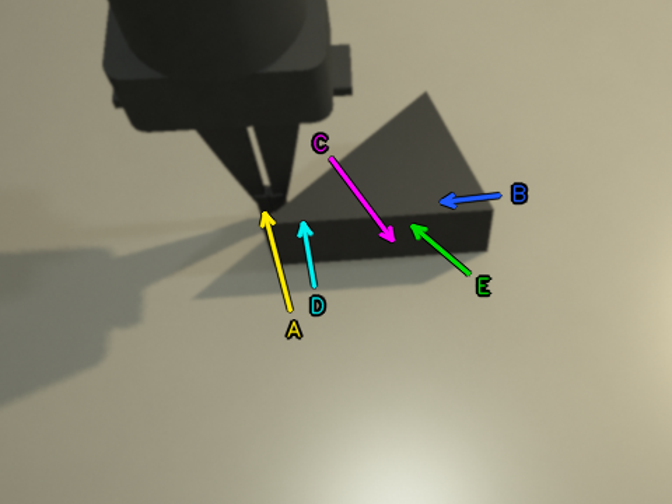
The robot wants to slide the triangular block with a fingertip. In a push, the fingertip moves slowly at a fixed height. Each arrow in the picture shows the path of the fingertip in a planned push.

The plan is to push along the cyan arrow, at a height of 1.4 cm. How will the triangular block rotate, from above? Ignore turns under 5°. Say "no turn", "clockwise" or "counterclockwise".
clockwise
